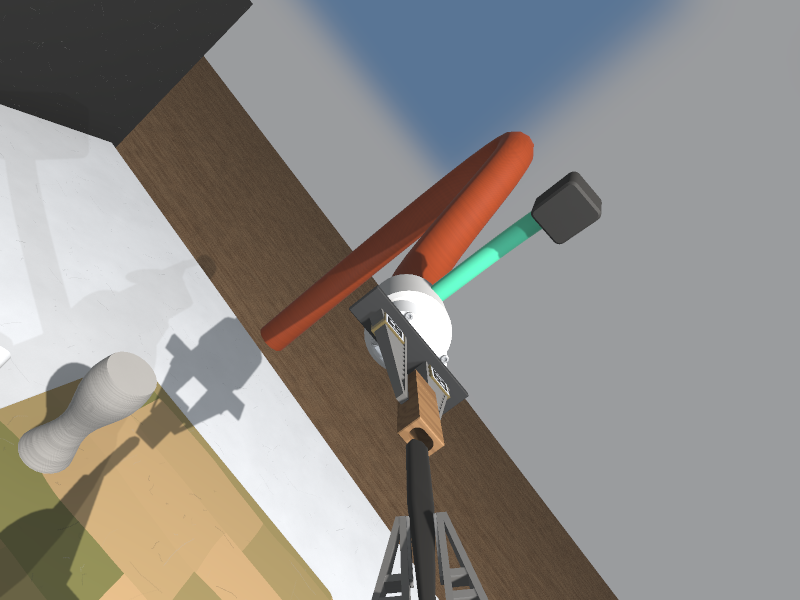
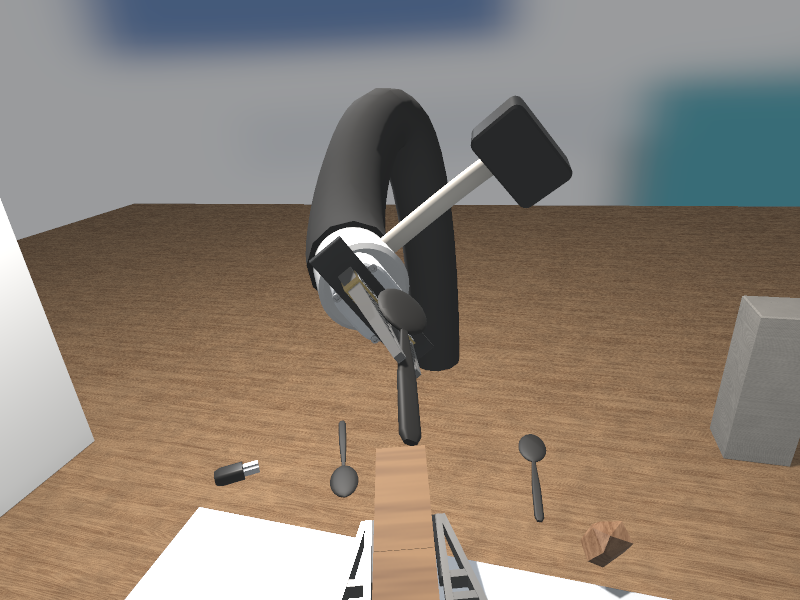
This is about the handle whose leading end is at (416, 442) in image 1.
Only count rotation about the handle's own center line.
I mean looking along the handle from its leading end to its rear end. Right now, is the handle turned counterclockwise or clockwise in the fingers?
counterclockwise
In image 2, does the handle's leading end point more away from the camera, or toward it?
toward
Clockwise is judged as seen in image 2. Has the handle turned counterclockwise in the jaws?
yes
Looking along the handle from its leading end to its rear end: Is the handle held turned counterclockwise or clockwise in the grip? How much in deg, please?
26° counterclockwise
